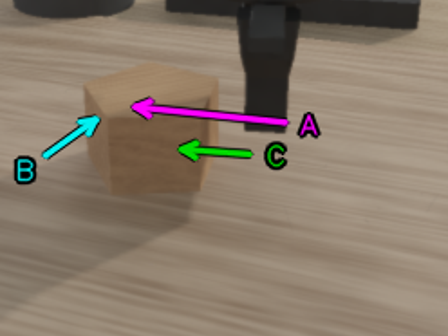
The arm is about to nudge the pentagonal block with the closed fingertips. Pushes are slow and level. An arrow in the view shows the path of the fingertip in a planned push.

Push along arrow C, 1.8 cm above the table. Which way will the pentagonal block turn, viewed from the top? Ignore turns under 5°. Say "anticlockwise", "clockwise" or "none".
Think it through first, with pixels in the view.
The push goes from [249, 154] to [181, 149].
In the view, it goes mostly left.
The center of mass is at [152, 126].
The push's line passes below the center of mass.
Pushing left, below the center of mass, turns it clockwise.
Answer: clockwise
